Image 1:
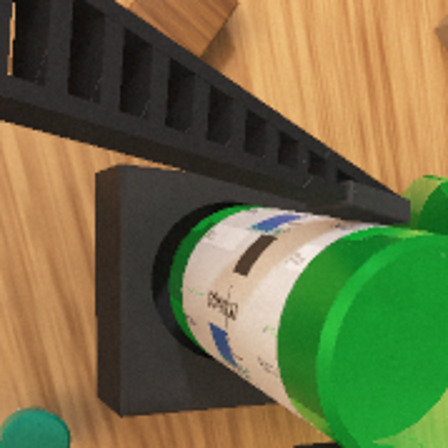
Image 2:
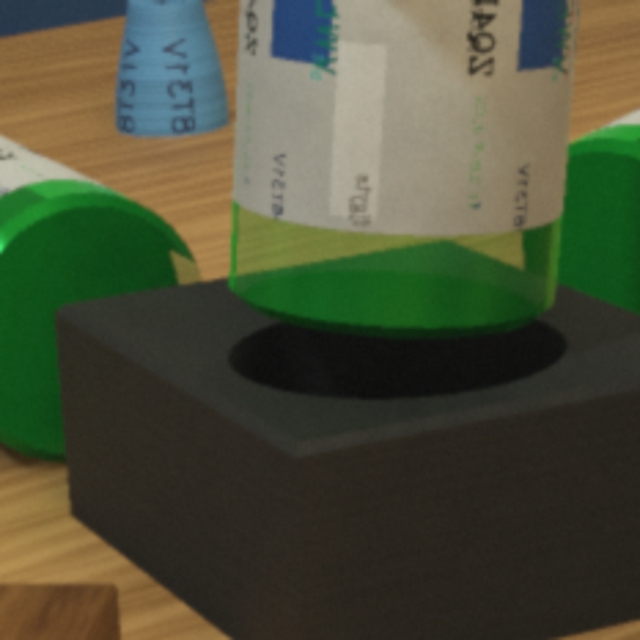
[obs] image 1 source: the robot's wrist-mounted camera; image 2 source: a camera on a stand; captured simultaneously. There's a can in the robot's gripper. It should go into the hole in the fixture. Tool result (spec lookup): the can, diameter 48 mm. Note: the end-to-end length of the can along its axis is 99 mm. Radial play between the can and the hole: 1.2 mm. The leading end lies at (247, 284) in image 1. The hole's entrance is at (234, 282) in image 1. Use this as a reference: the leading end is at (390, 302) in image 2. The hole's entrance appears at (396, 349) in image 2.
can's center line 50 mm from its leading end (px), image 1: (319, 313)
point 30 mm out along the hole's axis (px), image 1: (273, 287)
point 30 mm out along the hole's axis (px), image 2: (390, 147)
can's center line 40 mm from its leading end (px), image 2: (407, 25)
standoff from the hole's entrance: 7 mm
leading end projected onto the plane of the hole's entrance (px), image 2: (391, 346)
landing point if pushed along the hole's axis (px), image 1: (239, 283)
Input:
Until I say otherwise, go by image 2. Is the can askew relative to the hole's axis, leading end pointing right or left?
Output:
left
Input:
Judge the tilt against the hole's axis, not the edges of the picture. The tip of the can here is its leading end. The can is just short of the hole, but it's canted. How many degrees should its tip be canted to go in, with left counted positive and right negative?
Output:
-5.2°
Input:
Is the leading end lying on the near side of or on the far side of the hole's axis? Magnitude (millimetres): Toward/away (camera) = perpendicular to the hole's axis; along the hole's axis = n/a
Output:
far side, 1 mm
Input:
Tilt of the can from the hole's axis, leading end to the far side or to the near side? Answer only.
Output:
near side
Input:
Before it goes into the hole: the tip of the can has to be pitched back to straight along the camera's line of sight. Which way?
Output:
Away from the lens
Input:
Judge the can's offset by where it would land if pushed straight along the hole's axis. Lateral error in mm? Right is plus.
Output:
-1 mm
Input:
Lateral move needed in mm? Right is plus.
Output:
1 mm
